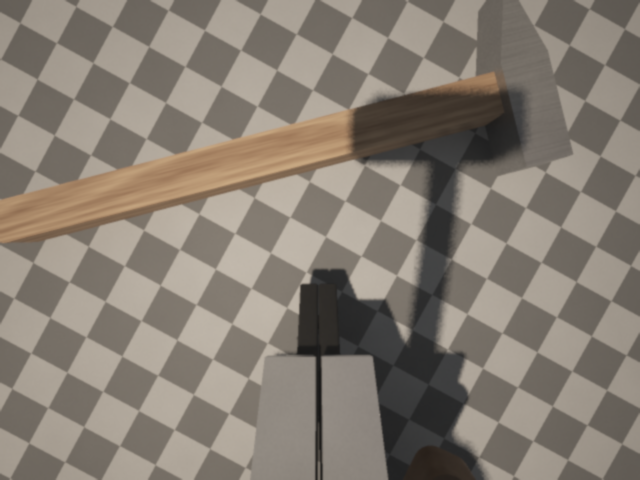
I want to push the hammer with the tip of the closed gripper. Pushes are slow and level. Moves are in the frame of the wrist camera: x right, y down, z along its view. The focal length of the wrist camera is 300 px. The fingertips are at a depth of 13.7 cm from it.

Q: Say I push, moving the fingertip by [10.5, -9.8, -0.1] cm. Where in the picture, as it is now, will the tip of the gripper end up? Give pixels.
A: [550, 76]

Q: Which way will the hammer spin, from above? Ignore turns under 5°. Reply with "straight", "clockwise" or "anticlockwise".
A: anticlockwise

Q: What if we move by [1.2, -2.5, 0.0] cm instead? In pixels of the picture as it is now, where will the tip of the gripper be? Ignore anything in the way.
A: [345, 238]
